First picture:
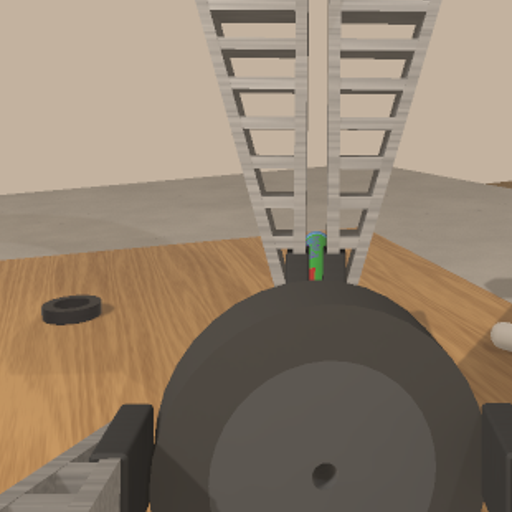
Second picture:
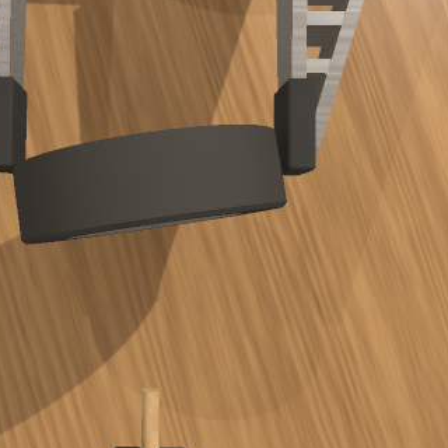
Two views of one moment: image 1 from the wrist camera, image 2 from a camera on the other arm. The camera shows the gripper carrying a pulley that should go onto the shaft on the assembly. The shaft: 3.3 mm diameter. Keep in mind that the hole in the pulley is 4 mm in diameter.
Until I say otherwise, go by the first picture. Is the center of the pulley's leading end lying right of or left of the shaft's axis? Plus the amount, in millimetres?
0.5 mm left
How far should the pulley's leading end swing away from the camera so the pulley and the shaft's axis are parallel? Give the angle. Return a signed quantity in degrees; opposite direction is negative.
0
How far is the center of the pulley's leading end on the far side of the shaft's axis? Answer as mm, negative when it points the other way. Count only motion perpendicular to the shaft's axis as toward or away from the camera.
0.9
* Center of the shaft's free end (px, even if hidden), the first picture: (315, 357)
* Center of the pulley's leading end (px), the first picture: (311, 432)
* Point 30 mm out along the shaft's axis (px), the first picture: (314, 425)
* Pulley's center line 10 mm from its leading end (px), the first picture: (320, 462)
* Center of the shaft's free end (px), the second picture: (150, 389)
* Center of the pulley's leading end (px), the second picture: (154, 226)
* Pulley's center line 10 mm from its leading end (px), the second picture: (147, 175)
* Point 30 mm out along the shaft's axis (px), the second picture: (152, 229)
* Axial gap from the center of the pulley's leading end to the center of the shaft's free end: 30.6 mm
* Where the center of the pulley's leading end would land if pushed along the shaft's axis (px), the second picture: (153, 388)
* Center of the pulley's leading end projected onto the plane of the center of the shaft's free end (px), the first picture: (312, 361)
